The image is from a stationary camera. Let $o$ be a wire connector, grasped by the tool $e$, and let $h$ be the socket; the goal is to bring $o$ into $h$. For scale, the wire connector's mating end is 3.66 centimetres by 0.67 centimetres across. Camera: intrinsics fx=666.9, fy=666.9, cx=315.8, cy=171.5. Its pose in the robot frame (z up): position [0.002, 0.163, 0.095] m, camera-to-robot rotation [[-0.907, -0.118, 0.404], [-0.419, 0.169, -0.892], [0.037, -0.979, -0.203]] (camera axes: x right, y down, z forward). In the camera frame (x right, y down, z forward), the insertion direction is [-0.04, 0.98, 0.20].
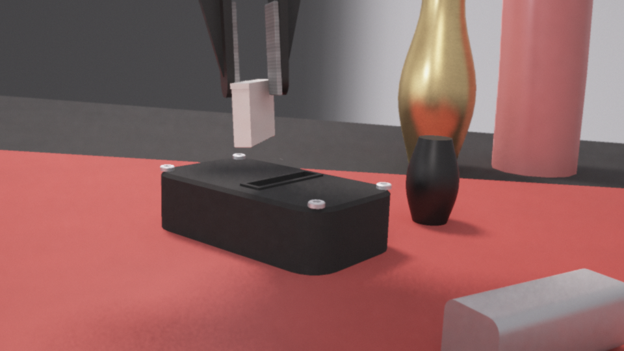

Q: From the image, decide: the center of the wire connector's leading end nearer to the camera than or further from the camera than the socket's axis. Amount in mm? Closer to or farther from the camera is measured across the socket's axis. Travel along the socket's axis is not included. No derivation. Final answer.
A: 11.3 mm nearer

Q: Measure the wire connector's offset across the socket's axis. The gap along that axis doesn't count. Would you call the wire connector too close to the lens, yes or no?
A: Yes

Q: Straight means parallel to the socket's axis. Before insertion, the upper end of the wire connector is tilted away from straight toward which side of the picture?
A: Left

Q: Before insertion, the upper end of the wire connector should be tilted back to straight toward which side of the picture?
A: Right

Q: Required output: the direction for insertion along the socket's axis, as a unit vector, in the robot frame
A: [0.00, 0.00, -1.00]

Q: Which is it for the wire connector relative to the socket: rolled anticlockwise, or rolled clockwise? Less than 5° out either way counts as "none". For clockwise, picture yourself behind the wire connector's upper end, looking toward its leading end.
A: Anticlockwise

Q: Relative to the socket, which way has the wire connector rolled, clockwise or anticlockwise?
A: Anticlockwise

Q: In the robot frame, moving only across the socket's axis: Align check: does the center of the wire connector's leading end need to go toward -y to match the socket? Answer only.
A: Yes

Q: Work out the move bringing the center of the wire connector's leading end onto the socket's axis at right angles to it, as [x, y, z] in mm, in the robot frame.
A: [-4.8, -15.5, 0.0]

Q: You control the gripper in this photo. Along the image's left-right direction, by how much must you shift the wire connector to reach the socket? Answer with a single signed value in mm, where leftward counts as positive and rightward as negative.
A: -11.6 mm

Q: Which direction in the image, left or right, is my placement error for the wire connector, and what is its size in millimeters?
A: Left, 11.6 mm

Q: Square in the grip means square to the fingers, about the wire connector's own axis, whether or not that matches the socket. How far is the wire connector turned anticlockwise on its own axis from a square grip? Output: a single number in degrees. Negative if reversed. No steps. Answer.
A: -29

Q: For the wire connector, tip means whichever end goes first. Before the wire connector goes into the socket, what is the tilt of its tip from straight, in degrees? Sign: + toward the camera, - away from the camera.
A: +2°

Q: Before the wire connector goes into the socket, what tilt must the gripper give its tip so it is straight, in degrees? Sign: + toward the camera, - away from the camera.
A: -2°
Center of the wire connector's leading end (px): (256, 141)
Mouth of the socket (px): (283, 178)
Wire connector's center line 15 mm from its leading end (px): (254, 104)
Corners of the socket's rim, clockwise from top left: (245, 183), (304, 171), (317, 173), (258, 186)
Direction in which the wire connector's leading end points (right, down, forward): [0.02, 0.98, 0.17]
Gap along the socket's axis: 17.5 mm
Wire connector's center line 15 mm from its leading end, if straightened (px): (256, 104)
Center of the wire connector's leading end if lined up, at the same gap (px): (284, 137)
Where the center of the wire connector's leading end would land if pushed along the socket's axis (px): (255, 183)
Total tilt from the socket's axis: 4°
